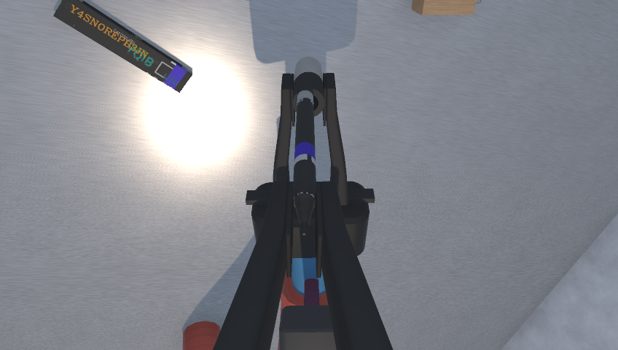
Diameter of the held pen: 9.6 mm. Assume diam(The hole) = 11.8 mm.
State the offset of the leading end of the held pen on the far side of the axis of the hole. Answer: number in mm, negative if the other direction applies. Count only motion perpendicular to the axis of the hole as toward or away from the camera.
-4.1

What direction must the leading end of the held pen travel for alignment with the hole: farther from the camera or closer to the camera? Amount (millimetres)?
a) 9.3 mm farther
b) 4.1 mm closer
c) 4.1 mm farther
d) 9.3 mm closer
c

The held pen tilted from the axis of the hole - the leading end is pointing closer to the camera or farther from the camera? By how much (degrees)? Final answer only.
0°

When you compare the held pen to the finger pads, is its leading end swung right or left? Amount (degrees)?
0°

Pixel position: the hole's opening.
(308, 103)

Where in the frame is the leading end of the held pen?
(305, 97)

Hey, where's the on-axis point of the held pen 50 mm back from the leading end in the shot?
(305, 138)

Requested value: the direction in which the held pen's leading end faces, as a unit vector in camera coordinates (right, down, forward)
[-0.01, -0.56, 0.83]

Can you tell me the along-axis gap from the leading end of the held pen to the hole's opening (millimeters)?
0.2 mm

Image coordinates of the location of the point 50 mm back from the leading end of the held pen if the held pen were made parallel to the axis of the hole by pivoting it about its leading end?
(305, 138)

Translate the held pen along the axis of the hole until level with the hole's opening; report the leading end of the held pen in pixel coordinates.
(305, 97)
